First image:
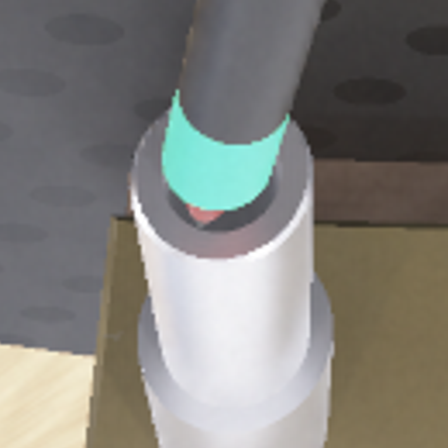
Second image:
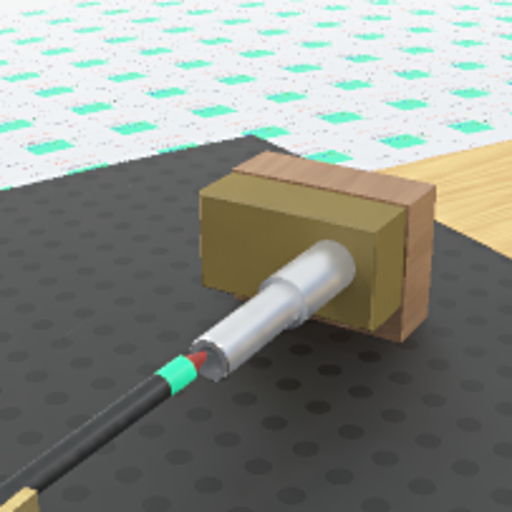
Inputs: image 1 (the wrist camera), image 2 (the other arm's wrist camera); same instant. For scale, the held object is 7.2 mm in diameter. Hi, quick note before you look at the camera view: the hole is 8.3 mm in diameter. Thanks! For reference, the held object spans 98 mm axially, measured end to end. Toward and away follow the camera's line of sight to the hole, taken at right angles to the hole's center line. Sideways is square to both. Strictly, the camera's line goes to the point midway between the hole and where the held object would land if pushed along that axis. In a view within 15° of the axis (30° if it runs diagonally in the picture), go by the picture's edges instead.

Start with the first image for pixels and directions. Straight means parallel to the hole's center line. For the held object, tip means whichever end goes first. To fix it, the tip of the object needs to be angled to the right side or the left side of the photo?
It needs to be angled to the right side.

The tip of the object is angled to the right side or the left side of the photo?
It is angled to the left side.

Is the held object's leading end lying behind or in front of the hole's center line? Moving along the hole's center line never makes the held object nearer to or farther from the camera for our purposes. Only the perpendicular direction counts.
In front
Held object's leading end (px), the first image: (200, 221)
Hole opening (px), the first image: (221, 174)
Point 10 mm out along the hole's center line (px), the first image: (217, 123)
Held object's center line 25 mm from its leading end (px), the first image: (247, 47)
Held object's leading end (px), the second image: (210, 350)
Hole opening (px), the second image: (209, 359)
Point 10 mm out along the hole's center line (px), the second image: (188, 375)
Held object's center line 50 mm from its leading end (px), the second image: (76, 447)
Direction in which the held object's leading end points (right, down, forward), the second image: [0.66, -0.52, 0.53]
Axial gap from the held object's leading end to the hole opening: 1.0 mm
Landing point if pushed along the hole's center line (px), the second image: (212, 348)
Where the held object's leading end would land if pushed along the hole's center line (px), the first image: (201, 226)

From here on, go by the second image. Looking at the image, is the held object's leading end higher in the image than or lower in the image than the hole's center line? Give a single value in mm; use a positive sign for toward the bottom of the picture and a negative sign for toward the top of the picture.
-1.8

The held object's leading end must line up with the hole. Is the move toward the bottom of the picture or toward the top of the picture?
Down
